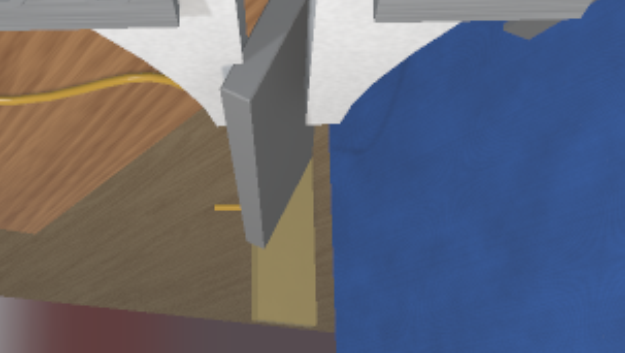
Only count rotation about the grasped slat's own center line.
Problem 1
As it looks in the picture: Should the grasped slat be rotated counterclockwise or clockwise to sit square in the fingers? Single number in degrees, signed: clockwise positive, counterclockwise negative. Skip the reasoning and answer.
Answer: -28

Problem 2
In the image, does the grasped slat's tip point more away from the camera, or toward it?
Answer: Away

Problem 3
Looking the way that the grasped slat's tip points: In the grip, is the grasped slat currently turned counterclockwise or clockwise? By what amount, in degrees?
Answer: 28° clockwise
